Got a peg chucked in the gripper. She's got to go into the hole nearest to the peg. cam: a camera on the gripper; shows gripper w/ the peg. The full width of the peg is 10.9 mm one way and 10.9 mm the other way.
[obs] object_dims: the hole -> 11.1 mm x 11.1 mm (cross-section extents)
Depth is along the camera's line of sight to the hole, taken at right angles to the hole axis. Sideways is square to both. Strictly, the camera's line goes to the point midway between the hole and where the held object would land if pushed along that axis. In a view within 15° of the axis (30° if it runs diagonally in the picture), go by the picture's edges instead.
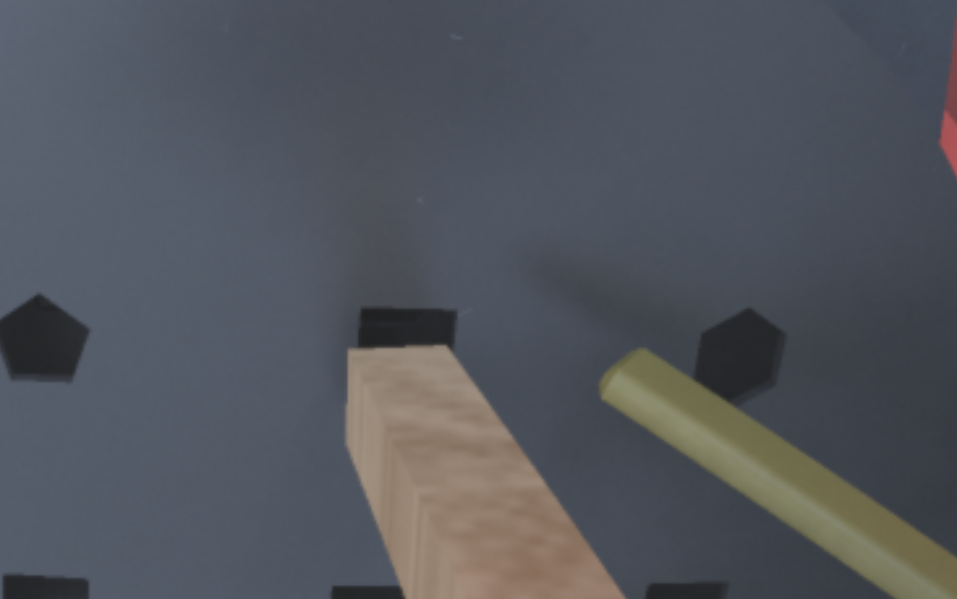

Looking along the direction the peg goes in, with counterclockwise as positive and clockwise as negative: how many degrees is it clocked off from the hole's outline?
2.7°
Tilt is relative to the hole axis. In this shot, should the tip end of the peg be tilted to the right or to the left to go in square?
It should be tilted to the right.
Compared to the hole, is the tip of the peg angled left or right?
Left.
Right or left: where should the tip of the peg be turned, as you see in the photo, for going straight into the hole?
right
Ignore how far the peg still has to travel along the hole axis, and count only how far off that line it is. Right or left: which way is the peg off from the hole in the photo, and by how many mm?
Left, 2.3 mm
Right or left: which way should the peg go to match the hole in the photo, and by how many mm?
Right, 2.3 mm
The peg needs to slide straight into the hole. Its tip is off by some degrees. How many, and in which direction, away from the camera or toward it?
3.1 degrees, away from the camera.
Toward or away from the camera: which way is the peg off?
Away from the camera
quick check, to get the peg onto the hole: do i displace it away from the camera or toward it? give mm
toward the camera, 1.7 mm
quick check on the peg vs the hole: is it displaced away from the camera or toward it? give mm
away from the camera, 1.7 mm
